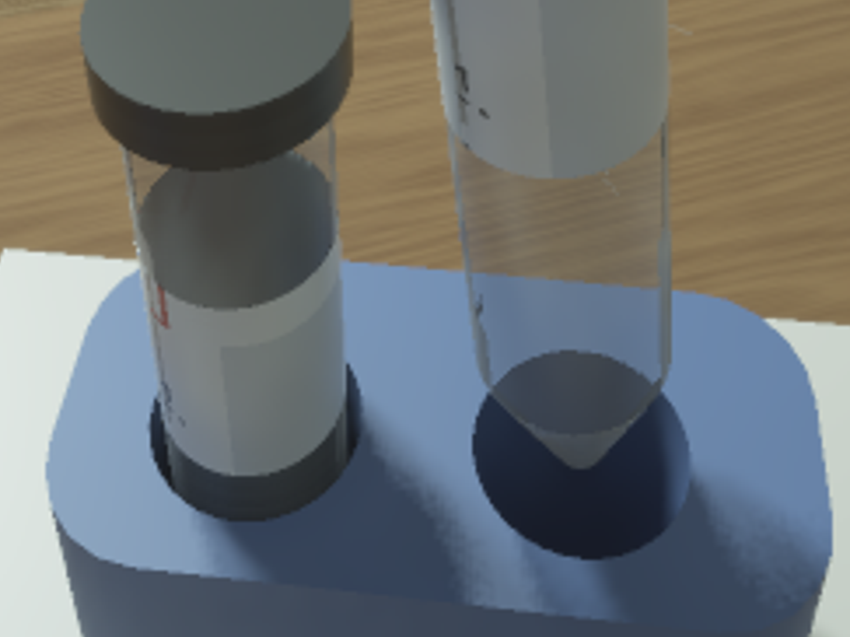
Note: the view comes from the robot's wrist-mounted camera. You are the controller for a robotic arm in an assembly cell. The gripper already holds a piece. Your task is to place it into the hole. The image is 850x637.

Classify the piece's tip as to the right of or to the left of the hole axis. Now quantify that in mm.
Left, 0.2 mm
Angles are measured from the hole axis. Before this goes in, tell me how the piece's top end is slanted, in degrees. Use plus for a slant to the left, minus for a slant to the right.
+6°
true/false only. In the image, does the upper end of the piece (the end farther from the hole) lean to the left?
true
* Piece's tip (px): [579, 446]
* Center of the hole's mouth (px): [581, 448]
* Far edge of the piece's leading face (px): [581, 424]
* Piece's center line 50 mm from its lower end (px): [556, 114]
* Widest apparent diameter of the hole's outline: 224 px
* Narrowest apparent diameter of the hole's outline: 201 px
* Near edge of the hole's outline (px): [570, 557]
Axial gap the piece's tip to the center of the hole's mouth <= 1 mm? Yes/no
Yes
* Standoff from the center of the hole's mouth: 0.4 mm
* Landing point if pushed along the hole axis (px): [579, 448]
